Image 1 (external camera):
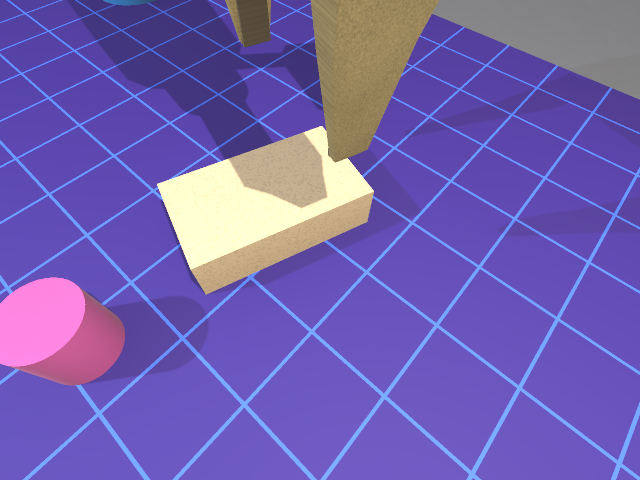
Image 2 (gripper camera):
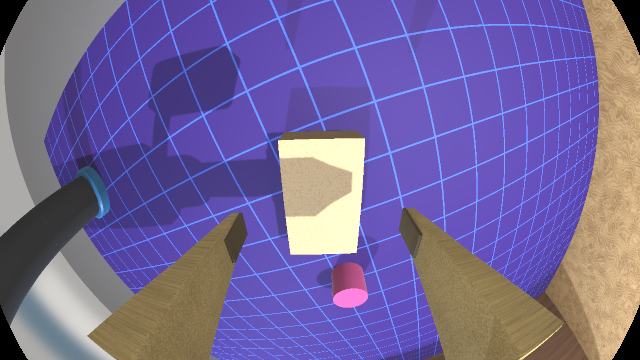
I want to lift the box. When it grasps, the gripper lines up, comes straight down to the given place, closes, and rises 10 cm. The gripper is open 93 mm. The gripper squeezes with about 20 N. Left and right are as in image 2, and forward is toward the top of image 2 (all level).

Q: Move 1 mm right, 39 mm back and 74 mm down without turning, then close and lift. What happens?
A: It's held firmly, and lifts cleanly.

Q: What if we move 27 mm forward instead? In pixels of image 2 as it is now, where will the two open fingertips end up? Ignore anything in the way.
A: (237, 182) and (408, 177)

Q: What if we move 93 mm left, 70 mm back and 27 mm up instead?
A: (158, 299) and (257, 320)

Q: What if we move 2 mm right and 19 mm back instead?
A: (253, 247) and (396, 243)

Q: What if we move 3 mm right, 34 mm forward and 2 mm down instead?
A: (242, 168) and (414, 163)

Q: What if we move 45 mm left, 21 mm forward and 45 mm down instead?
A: (206, 165) and (324, 159)

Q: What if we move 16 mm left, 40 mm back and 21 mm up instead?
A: (226, 288) and (371, 290)

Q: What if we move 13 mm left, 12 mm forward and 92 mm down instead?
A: (259, 157) and (356, 154)
